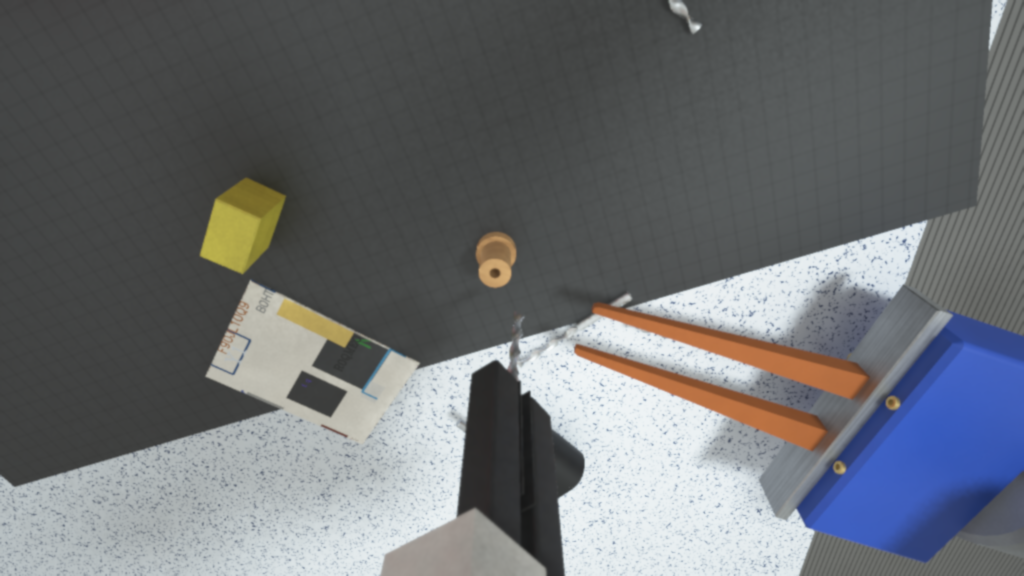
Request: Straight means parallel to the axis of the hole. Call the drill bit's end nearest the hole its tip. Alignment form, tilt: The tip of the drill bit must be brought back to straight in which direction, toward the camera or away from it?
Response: The tip must be brought back 4° away from the camera.

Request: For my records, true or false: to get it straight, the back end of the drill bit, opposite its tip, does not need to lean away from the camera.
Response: True

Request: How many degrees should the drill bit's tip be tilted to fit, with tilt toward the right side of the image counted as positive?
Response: -4°

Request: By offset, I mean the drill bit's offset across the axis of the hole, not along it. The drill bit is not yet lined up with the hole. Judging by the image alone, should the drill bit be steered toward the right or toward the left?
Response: Toward the left

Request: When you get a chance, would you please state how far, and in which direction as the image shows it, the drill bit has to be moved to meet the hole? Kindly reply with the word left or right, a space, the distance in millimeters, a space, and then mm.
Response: left 9.2 mm

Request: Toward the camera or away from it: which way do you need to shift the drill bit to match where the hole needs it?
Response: Toward

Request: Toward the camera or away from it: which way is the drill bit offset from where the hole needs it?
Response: Away

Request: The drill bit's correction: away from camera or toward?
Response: Toward the camera.
